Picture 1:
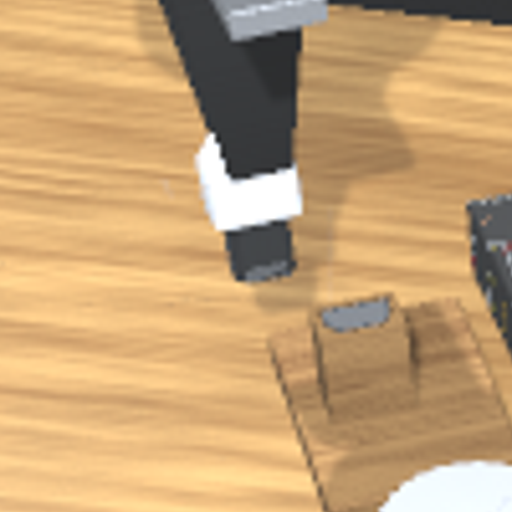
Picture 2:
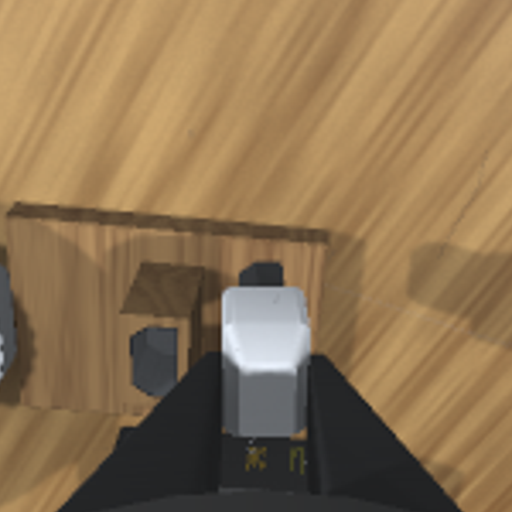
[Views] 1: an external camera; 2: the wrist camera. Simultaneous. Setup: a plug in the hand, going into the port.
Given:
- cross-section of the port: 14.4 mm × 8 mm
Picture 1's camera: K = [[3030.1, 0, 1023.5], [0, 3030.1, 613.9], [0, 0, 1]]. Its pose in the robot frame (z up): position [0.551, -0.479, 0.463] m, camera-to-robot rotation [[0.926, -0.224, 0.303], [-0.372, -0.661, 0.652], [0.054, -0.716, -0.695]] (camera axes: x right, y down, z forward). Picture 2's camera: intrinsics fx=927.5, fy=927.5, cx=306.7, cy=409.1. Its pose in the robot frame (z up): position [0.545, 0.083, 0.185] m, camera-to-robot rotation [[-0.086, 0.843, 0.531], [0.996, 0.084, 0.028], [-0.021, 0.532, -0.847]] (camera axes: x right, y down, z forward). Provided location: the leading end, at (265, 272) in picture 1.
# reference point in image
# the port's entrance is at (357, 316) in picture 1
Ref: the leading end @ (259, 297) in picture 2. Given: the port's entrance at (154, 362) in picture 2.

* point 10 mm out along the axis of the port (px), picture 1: (353, 280)
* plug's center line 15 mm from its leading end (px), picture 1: (255, 215)
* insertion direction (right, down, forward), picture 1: [-0.05, 0.72, 0.70]
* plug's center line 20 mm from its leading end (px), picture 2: (263, 351)
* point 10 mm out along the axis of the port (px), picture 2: (145, 389)
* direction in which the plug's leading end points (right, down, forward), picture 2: [-0.07, -0.53, 0.84]
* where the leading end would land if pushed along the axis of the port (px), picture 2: (260, 292)
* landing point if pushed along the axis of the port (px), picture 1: (266, 279)
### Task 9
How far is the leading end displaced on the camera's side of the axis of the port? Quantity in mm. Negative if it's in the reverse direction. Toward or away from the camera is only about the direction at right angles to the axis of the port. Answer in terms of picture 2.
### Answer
19.5
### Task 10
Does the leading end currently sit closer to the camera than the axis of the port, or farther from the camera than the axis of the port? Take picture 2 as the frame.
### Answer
closer
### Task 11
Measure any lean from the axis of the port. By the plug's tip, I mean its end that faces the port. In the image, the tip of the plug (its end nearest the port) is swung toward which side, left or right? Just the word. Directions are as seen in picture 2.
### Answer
left
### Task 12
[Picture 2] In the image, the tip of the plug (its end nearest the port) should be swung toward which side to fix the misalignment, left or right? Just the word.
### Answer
right
